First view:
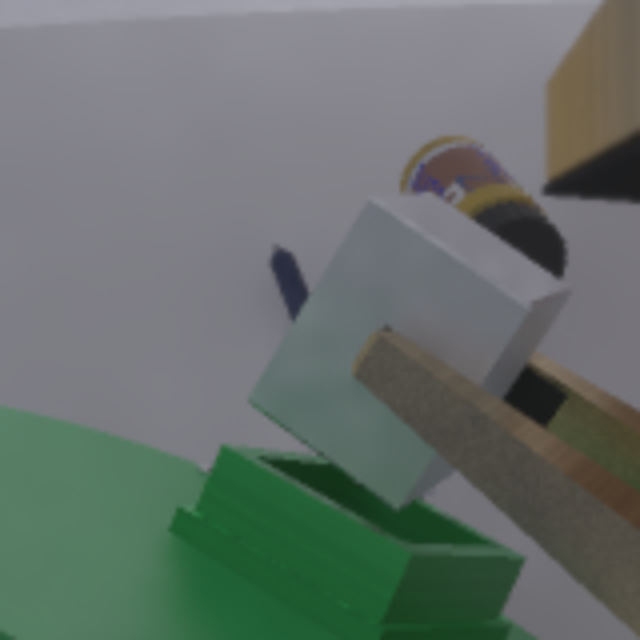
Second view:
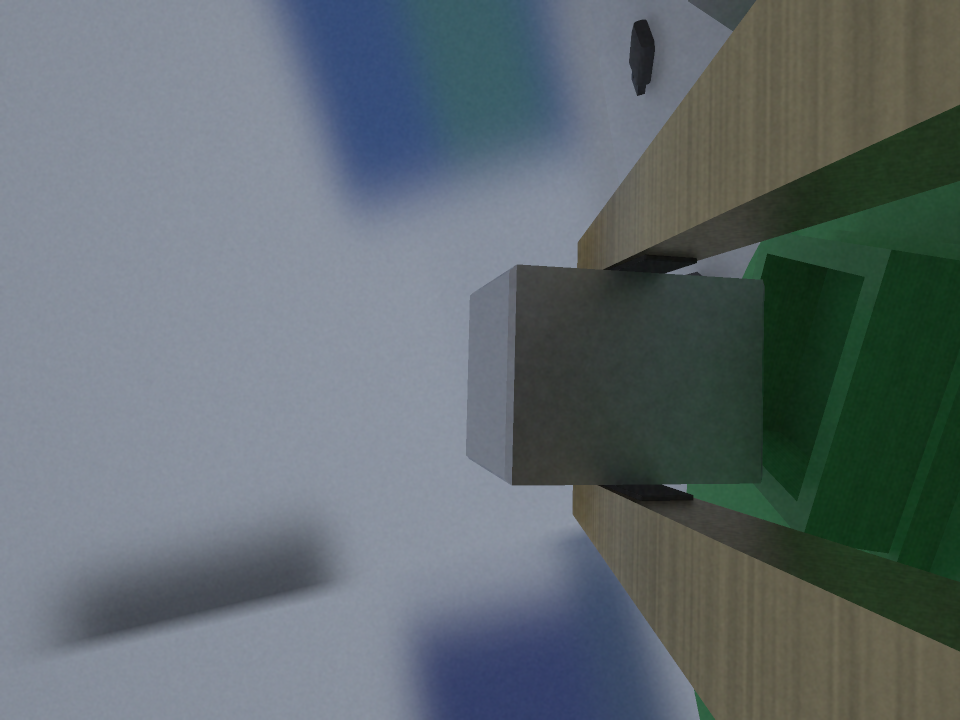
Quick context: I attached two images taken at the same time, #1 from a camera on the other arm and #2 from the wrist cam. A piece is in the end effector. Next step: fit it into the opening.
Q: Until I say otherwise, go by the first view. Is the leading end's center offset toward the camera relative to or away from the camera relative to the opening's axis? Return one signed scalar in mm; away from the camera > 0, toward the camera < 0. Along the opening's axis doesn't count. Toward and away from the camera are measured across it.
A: -2.1
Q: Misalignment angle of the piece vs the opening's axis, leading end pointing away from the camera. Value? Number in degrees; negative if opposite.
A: 10
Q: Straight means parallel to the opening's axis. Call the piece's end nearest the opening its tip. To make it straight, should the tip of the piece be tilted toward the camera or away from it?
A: The tip should be tilted 10° toward the camera.
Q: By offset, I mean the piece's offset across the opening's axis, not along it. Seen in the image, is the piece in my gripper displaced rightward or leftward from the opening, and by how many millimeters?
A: Leftward, 8.1 mm
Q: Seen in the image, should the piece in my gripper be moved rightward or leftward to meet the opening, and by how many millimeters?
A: Rightward, 8.1 mm
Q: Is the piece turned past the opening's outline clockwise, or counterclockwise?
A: counterclockwise
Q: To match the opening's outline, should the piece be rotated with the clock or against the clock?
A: with
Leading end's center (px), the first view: [351, 442]
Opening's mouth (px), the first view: [378, 502]
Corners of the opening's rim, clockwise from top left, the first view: [252, 455], [355, 467], [498, 547], [404, 542]
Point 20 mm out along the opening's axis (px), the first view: [425, 393]
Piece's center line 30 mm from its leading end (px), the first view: [446, 292]
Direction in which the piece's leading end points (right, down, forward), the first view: [-0.50, 0.80, 0.34]
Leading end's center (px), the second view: [711, 380]
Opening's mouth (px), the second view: [780, 363]
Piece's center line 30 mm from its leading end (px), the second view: [542, 376]
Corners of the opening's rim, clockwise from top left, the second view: [767, 253], [864, 276], [797, 501], [722, 423]
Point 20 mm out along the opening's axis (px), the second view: [657, 344]
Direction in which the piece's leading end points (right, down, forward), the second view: [0.98, 0.03, 0.21]
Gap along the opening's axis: 7.9 mm
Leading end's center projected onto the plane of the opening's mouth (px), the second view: [756, 388]
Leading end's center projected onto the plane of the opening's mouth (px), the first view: [332, 485]
